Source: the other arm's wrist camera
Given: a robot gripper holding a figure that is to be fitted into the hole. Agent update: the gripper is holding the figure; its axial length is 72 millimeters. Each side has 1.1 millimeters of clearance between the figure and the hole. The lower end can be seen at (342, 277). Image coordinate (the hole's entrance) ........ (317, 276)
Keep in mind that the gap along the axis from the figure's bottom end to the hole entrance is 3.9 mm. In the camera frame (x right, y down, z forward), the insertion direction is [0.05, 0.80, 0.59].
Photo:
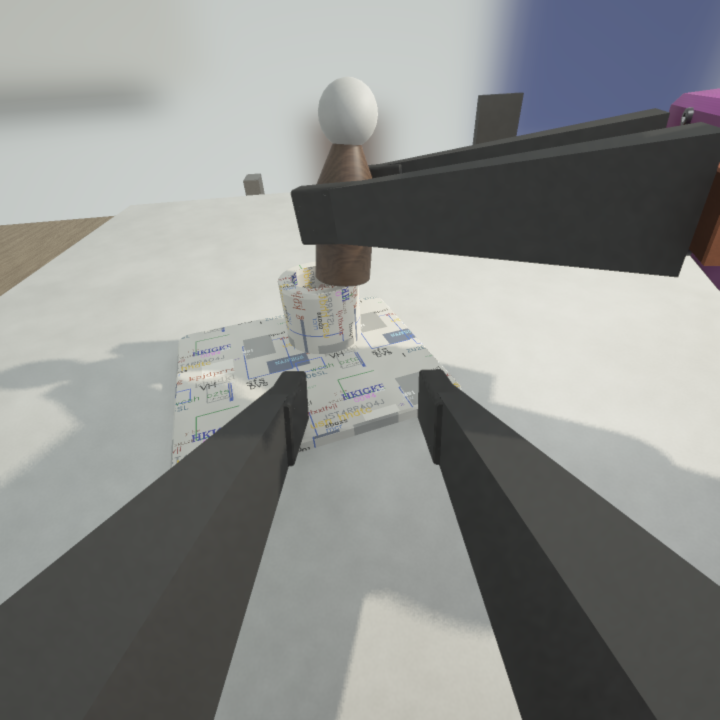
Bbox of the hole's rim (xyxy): [290, 265, 345, 288]
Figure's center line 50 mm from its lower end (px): (346, 149)
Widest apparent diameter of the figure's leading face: 52 px
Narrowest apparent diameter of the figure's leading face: 17 px
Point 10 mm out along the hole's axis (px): (315, 256)
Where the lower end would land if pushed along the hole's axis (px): (343, 285)
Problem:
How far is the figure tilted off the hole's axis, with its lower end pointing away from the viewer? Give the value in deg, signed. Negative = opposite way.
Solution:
-5
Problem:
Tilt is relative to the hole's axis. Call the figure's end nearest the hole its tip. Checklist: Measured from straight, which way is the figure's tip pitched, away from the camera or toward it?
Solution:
The tip is pitched 5° toward the camera.
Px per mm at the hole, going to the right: 2.1
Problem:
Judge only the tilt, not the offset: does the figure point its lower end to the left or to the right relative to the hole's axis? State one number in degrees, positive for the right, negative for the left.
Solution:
-6
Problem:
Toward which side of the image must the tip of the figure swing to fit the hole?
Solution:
Right
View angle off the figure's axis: 71 deg
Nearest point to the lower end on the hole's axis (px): (317, 268)
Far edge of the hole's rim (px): (317, 265)
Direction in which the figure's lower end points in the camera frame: [-0.05, 0.86, 0.51]
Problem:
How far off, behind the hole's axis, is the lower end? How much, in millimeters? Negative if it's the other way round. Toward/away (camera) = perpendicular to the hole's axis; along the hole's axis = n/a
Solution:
-13.2
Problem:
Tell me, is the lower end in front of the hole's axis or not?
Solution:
Yes
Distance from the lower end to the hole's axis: 17.5 mm
